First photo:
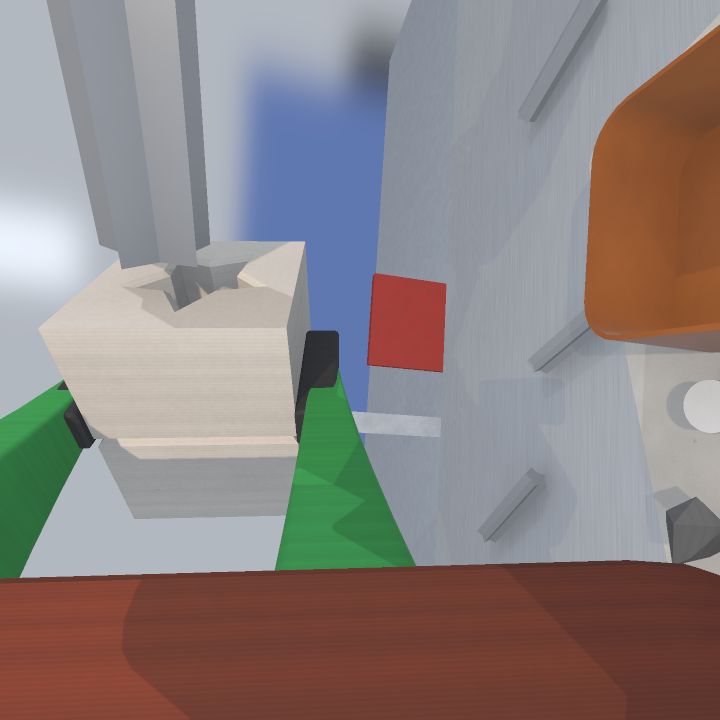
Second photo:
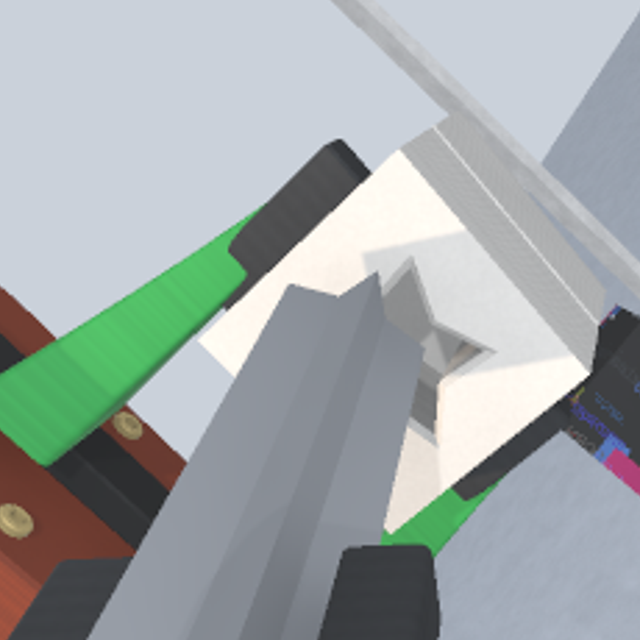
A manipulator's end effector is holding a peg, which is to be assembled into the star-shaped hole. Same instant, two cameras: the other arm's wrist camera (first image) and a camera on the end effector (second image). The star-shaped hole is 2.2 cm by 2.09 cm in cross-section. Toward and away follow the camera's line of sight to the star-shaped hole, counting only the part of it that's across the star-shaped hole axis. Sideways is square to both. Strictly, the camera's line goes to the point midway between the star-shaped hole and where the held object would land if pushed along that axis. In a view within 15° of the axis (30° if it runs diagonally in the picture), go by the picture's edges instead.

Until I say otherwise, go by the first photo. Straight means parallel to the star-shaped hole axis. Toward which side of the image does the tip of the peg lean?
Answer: Left

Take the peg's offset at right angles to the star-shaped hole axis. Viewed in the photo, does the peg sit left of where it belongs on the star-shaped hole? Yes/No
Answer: Yes

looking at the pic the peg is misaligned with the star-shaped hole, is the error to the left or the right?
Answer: to the left

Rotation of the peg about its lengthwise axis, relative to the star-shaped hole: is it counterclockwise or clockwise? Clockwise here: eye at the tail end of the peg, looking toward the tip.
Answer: Clockwise

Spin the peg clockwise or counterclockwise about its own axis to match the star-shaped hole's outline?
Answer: Counterclockwise
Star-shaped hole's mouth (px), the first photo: (199, 275)
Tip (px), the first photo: (158, 250)
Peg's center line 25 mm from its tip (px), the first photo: (134, 75)
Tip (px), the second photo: (349, 336)
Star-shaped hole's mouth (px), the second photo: (394, 357)
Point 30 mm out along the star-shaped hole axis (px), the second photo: (335, 439)
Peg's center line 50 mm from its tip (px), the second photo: (270, 542)
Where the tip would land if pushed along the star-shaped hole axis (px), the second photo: (359, 325)
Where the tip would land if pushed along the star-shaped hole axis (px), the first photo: (165, 277)
